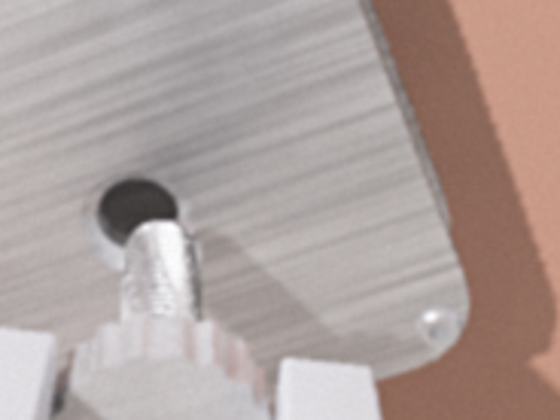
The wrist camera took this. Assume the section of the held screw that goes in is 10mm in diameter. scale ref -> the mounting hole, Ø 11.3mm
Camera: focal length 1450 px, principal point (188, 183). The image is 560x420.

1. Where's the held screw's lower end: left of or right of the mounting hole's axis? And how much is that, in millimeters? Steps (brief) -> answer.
Tip at (162, 253), mounting hole at (137, 222)
Gap along the axis ≈ 8.0 mm
Pushed straight in, it lands at (166, 224)
Its miss has a component of 29.5 px right
Scale that way ≈ 7.49 px/mm
Offset = 29.5 / 7.49 = 3.9 mm
So: right, 3.9 mm

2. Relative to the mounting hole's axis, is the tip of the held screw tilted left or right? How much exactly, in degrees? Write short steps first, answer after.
Tip at (162, 253)
30 mm back along its center line: (161, 388)
If it were straight, that would be at (146, 387)
The difference has a component of 15.7 px right
At about 9.08 px/mm, that's 15.7 / 9.08 = 1.7 mm
Its rear end leans asin(1.7 / 30) = 3° that way, so its tip points left
So: left, 3 degrees
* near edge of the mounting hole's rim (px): (142, 184)
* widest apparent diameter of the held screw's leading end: 74 px
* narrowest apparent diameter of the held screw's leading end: 64 px
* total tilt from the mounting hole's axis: 3 degrees
